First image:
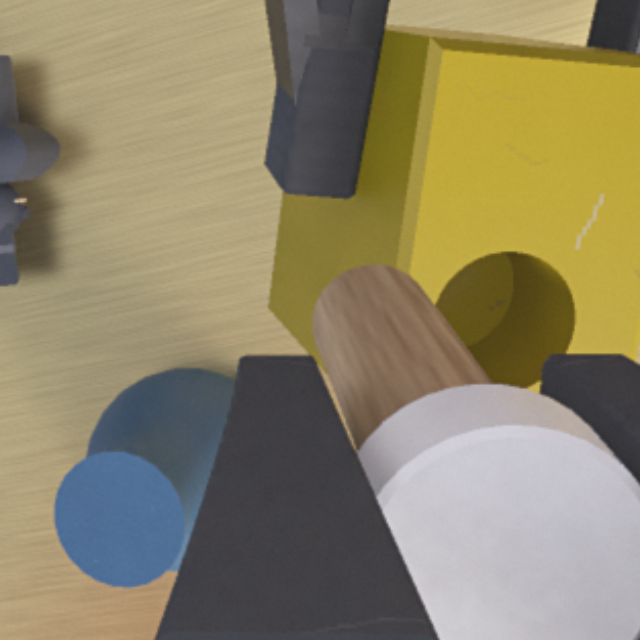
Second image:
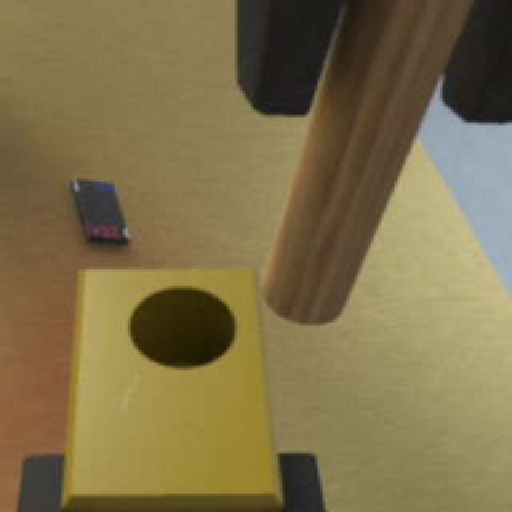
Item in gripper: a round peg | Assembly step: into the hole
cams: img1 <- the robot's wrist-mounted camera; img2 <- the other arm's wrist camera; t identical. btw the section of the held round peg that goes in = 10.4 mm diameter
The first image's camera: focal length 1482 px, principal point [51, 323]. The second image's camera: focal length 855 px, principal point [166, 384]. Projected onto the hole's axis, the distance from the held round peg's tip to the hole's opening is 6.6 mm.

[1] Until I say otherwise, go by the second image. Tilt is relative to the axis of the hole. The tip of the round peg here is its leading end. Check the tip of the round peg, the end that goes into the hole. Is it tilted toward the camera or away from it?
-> Toward the camera

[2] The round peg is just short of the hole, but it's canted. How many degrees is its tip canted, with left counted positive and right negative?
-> +7°

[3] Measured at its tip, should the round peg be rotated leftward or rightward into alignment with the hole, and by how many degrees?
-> Rightward, 7°

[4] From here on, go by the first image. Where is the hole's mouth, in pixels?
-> [503, 323]

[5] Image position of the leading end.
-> [372, 322]

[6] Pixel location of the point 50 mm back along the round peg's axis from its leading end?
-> [495, 548]

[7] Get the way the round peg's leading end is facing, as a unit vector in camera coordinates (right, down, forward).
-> [0.07, -0.25, 0.97]

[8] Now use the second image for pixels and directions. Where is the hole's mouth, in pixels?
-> [182, 326]

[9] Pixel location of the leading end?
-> [303, 293]

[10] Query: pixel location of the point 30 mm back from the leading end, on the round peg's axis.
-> [383, 68]

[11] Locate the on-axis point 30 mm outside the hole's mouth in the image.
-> [187, 128]

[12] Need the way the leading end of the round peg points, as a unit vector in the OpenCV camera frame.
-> [-0.13, 0.62, 0.77]

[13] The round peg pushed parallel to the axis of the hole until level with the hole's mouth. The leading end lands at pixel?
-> [296, 329]

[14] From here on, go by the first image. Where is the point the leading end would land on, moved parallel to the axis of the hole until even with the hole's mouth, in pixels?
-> [353, 305]
